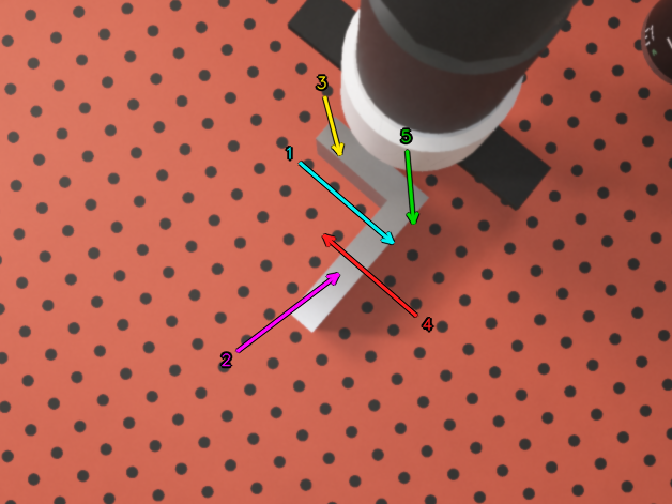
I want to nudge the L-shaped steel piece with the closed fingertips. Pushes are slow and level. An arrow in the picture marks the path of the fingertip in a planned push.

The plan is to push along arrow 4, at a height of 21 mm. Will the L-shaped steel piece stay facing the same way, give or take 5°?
No
